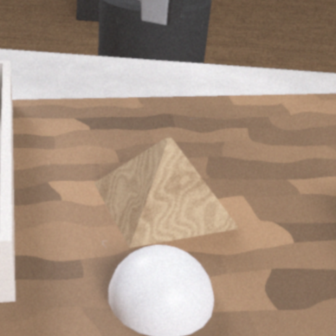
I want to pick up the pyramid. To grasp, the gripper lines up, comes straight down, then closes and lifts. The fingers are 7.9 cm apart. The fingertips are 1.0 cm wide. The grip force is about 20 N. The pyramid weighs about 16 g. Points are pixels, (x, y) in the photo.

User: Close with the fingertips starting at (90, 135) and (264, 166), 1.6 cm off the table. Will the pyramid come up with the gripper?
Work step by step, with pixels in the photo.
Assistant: Way in: clear.
The fingers overlap it by 0.1 cm from their tips.
They meet a corner or a slope.
That's too steep for friction to hold.
Answer: No.
